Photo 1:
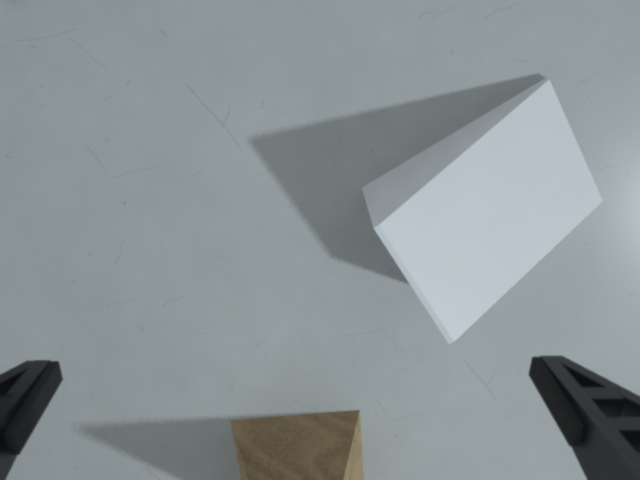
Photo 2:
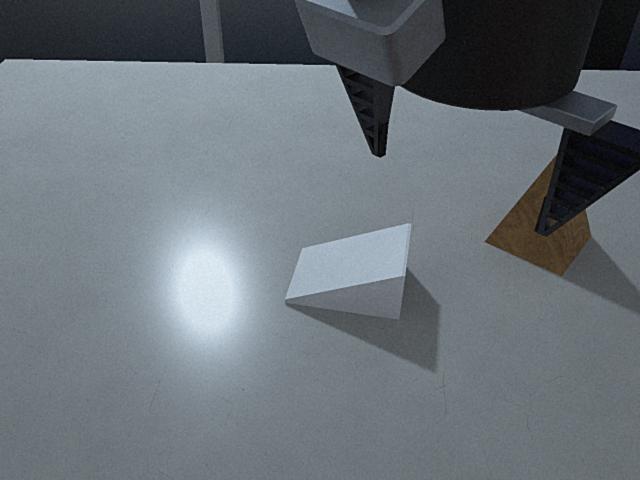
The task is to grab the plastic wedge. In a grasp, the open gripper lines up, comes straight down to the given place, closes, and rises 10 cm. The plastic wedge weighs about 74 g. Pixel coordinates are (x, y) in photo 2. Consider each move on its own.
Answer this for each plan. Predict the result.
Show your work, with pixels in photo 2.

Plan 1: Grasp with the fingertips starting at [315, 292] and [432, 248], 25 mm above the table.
Way in: clear.
The fingers overlap it by 13 mm from their tips.
They meet a corner or a slope.
That's too steep for friction to hold.
Answer: It slips out of the fingers as they lift.

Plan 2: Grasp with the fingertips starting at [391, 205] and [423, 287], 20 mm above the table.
Way in: clear.
The fingers overlap it by 17 mm from their tips.
They only catch its edge, so the first finger pushes it aside.
Answer: A finger catches its edge, and pushes it aside.
